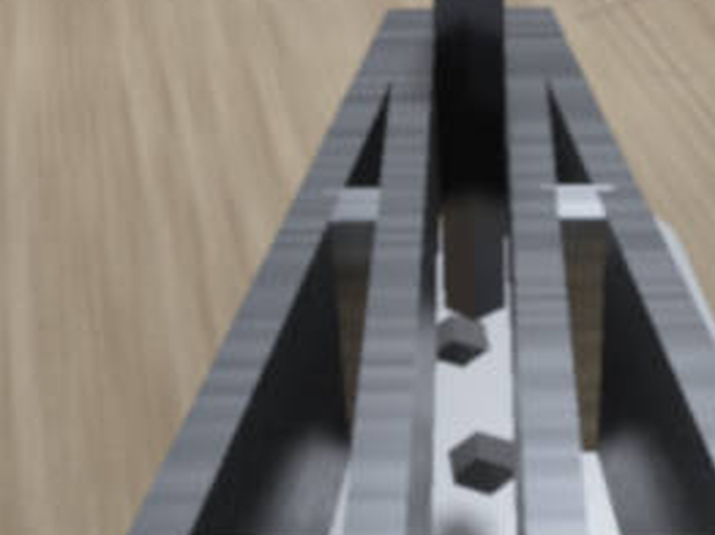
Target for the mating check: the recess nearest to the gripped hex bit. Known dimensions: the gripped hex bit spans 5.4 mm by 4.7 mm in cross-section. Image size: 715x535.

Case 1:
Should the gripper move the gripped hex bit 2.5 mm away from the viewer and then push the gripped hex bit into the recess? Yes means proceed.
No. That move goes the wrong way. Roll the gripped hex bit 10° anticlockwise, as seen from its rear end. Shift the gripped hex bit 2.5 mm toward the viewer. Then push it straight in.
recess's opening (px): [483, 462]
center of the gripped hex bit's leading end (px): [475, 297]
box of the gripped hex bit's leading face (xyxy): [443, 272, 506, 323]
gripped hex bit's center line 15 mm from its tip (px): [471, 139]
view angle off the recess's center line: 38°
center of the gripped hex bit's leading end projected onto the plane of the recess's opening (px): [478, 435]
